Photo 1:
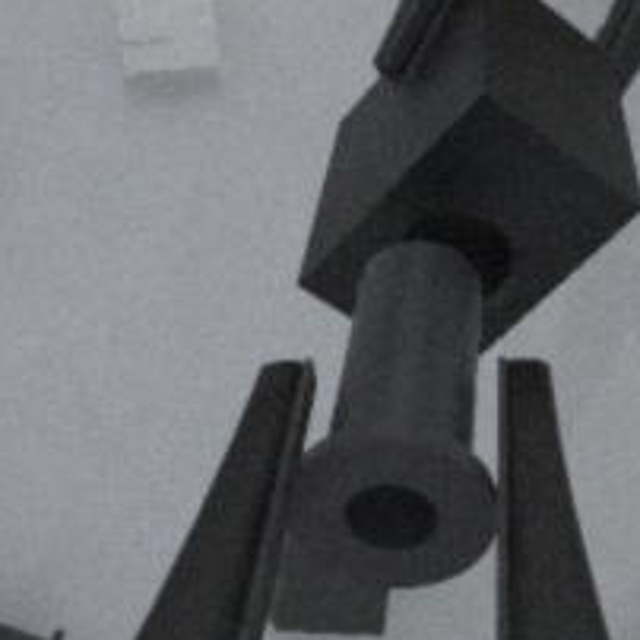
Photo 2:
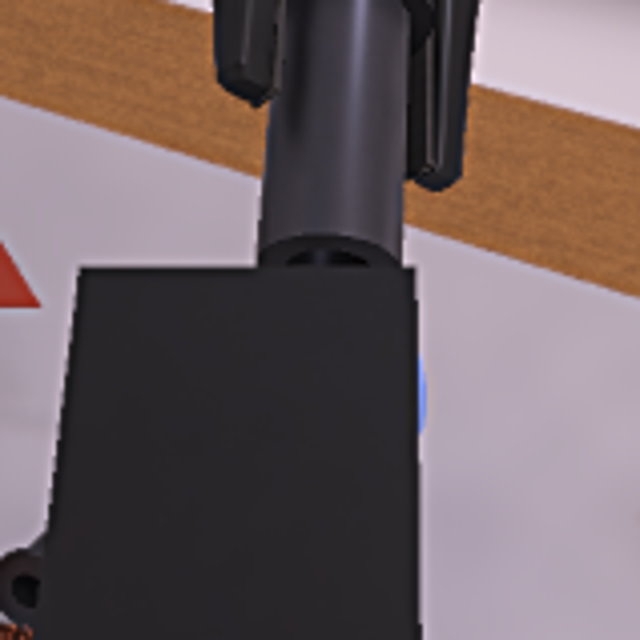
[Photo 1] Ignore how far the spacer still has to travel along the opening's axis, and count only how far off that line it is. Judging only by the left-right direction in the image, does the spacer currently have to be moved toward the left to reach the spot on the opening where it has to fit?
No

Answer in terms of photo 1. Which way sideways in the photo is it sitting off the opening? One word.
left

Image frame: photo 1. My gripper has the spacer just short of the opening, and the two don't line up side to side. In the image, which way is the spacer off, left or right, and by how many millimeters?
Left, 4.0 mm

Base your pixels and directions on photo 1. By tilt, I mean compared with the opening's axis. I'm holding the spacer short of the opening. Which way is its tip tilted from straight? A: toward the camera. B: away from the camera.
B

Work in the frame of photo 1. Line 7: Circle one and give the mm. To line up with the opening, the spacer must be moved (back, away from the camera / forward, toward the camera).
Back, away from the camera, 4.6 mm

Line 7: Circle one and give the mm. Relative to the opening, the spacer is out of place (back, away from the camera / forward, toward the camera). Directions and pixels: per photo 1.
Forward, toward the camera, 4.6 mm

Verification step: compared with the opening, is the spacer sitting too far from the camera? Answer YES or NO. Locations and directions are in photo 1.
NO
